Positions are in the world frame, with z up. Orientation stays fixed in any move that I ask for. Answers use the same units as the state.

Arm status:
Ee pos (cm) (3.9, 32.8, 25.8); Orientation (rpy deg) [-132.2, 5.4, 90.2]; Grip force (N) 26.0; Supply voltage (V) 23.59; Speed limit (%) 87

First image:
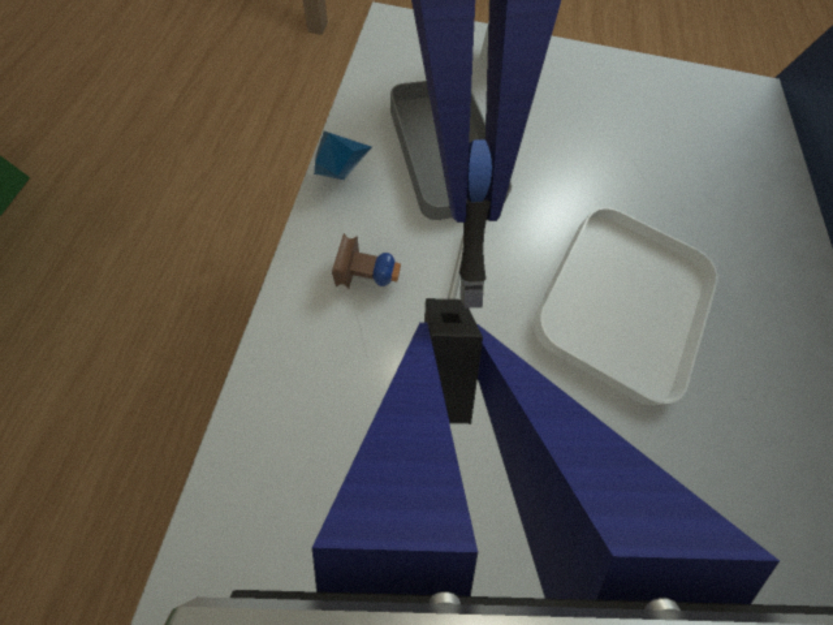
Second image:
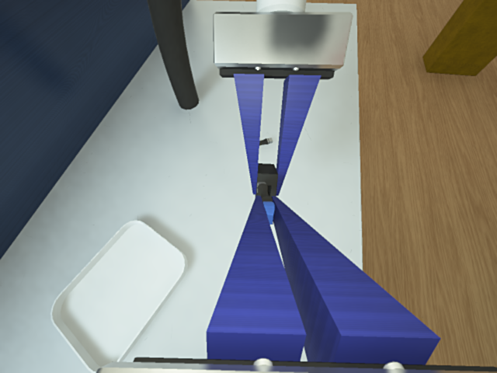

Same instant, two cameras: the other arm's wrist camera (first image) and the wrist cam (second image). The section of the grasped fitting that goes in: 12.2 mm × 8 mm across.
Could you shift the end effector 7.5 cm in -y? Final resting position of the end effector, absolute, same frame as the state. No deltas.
(3.9, 25.3, 25.8)
